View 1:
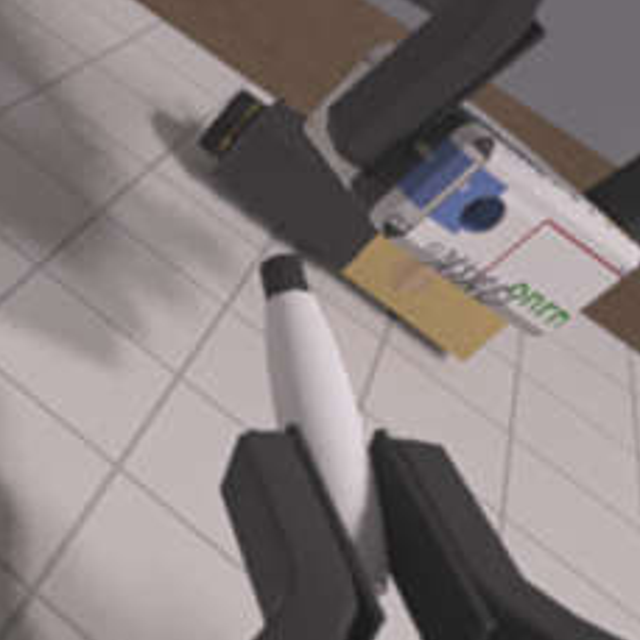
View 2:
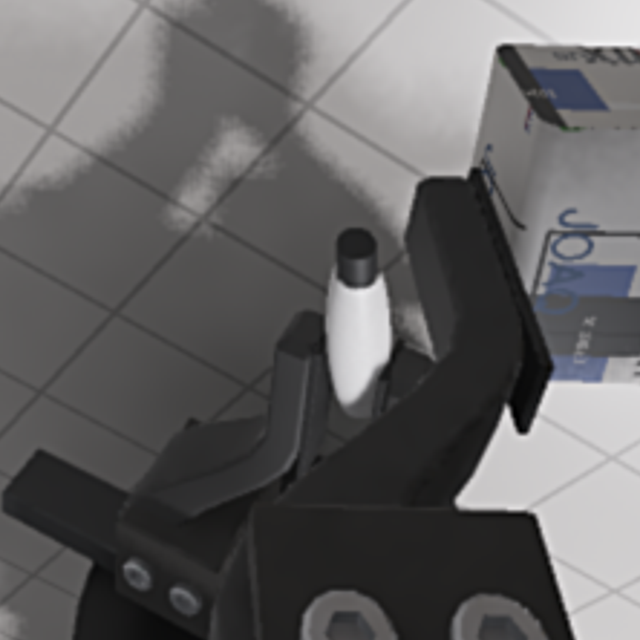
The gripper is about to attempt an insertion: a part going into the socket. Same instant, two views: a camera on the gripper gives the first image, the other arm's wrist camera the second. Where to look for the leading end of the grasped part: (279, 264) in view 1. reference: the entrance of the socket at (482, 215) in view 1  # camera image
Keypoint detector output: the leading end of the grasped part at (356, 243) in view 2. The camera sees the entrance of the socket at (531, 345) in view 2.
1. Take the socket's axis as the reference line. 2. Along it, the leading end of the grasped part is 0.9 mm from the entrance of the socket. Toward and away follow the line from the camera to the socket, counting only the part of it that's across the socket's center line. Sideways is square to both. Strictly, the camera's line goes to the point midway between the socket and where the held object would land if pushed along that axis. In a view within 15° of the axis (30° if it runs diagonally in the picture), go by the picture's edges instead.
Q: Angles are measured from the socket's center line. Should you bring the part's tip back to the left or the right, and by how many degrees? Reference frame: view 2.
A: The right, 4°
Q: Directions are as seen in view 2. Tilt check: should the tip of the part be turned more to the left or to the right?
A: right
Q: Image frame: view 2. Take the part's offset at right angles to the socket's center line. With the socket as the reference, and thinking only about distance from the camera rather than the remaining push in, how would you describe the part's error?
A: Further from the camera than the target
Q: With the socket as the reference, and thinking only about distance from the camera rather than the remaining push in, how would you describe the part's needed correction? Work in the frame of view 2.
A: Closer to the camera
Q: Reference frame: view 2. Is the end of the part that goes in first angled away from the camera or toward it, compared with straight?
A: toward
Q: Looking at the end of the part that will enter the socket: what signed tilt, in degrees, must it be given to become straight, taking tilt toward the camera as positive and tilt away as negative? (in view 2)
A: -20°
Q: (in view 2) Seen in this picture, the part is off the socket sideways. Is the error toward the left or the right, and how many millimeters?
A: Toward the left, 19.4 mm
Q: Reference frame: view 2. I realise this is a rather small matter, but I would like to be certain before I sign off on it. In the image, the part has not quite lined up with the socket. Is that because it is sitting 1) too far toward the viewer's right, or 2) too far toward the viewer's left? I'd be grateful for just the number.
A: 2
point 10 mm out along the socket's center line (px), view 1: (528, 264)
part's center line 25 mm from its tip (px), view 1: (327, 465)
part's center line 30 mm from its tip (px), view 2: (358, 372)
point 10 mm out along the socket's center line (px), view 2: (512, 418)
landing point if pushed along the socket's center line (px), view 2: (357, 236)
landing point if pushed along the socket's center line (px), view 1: (277, 260)
